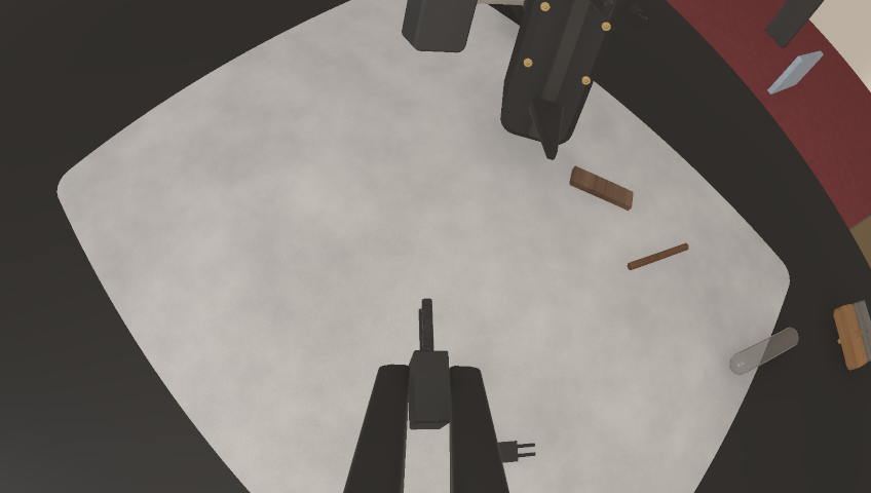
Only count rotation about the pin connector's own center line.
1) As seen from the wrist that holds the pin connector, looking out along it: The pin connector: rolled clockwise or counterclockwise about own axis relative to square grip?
Clockwise

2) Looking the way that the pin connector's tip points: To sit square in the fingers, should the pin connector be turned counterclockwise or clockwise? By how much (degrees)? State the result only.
7° counterclockwise

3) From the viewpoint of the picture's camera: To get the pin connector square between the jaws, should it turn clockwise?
No

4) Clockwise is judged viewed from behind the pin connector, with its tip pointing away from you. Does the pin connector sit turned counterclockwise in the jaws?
No
